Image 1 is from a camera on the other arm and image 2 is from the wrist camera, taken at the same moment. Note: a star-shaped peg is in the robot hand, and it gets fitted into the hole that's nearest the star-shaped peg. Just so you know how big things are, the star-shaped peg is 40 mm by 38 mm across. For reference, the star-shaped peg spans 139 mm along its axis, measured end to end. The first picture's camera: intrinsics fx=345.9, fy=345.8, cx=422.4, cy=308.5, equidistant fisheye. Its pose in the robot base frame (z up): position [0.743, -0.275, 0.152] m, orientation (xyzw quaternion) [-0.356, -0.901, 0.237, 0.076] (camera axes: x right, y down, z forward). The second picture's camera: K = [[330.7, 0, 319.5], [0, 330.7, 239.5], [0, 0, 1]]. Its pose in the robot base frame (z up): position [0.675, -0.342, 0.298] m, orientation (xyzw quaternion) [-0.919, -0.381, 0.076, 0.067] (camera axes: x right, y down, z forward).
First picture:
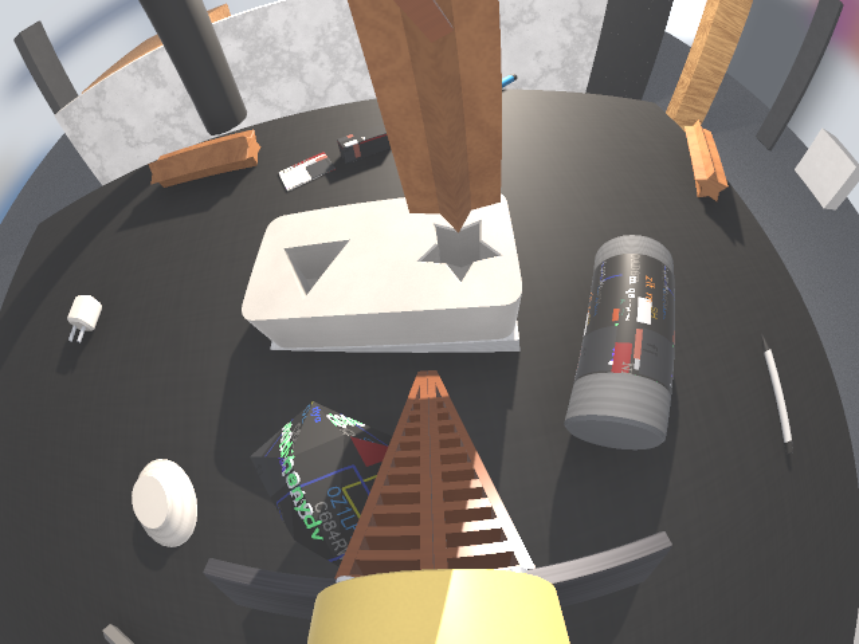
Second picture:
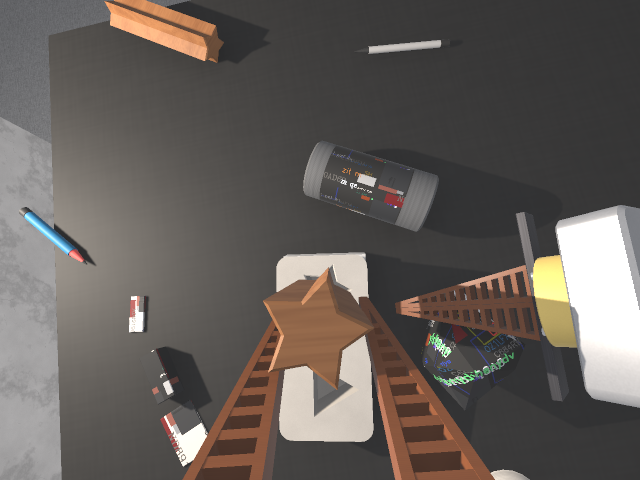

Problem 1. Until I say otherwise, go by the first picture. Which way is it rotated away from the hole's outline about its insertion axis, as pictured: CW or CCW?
CCW
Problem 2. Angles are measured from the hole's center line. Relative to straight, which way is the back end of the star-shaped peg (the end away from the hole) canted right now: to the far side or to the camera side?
Camera side
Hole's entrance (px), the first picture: [458, 247]
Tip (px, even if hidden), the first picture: [453, 198]
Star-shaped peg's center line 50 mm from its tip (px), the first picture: [440, 103]
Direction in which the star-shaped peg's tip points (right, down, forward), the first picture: [0.15, 0.43, 0.89]
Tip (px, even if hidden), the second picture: [322, 293]
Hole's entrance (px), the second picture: [325, 290]
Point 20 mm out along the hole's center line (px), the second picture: [323, 292]
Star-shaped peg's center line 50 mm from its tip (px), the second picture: [320, 301]
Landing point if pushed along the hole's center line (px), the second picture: [325, 290]
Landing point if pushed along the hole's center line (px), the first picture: [458, 247]
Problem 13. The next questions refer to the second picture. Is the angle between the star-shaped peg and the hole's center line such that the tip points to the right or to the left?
Left
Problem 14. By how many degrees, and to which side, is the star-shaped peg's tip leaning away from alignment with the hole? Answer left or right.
3 degrees, left
